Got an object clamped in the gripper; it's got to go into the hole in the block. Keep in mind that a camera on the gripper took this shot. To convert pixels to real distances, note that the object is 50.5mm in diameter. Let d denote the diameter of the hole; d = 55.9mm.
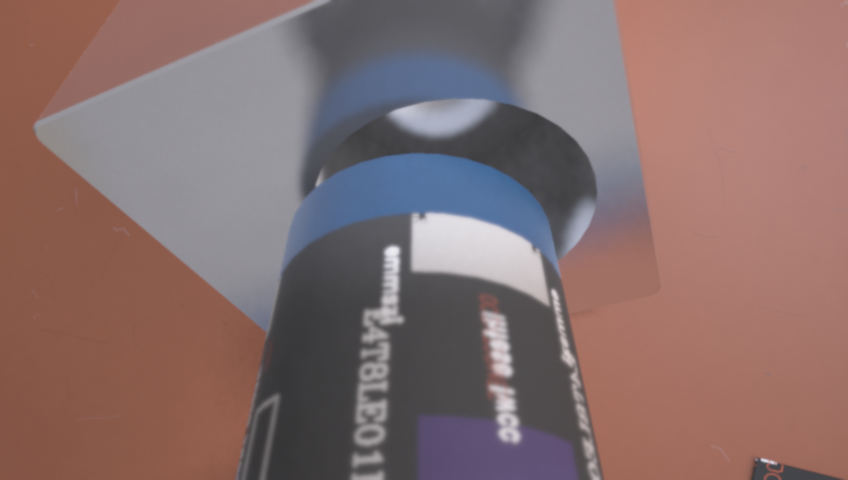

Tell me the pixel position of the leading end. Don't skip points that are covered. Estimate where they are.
(420, 247)

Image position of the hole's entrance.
(454, 215)

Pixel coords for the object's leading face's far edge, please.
(425, 315)

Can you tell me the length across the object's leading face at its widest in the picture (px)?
238 px

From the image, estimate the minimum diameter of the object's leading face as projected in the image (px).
160 px

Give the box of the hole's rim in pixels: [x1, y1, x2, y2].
[314, 98, 596, 295]

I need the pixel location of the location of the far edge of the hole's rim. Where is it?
(454, 295)

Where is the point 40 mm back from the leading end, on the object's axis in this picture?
(420, 448)

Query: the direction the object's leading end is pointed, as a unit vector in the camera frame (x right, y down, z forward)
[0.00, -0.74, 0.68]

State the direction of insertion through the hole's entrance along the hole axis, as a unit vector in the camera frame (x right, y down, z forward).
[-0.01, -0.76, 0.66]

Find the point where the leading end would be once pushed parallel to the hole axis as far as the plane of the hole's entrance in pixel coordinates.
(419, 224)

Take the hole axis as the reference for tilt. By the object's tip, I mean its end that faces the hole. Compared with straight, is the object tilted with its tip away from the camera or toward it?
It's tilted with its tip away from the camera.

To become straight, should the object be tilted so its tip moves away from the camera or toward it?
It should be tilted so its tip moves toward the camera.

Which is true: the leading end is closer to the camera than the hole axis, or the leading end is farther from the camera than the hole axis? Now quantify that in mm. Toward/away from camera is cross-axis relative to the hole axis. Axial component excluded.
Farther, 2.3 mm

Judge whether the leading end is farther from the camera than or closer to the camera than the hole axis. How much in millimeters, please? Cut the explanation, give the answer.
Farther, 2.3 mm

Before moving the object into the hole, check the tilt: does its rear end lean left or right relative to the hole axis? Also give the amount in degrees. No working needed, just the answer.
Left, 0.5°

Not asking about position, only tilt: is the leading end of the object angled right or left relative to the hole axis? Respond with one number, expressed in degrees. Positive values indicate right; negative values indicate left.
0.5
